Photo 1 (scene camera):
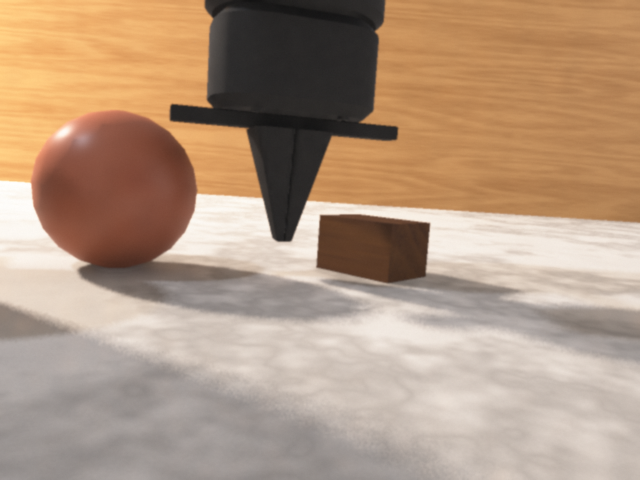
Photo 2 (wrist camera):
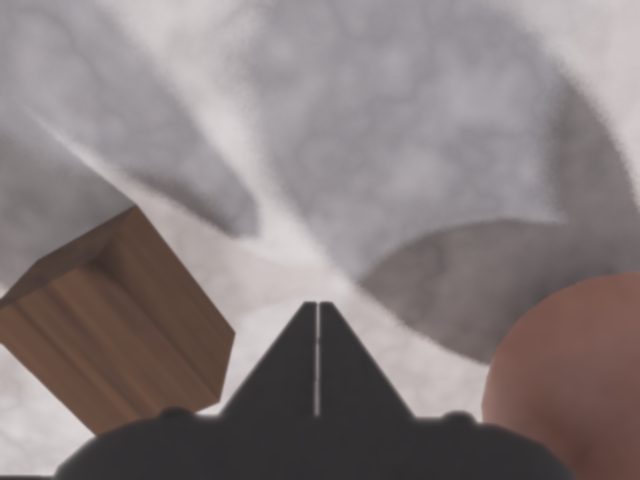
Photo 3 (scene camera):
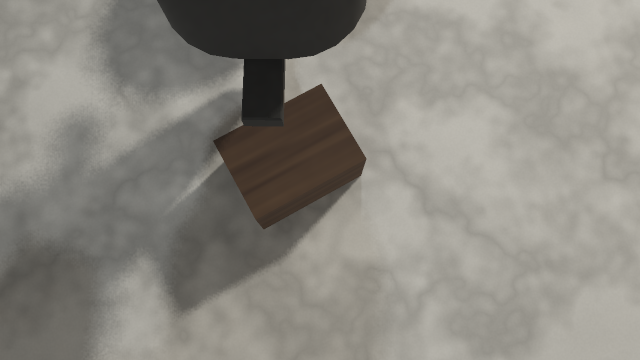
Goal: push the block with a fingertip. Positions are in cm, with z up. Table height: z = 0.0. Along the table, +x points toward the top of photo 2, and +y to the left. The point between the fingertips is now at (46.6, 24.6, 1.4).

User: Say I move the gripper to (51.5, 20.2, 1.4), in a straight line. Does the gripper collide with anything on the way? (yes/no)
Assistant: no

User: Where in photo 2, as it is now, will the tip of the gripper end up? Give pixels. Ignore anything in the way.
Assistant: (559, 97)

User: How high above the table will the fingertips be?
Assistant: 1.4 cm
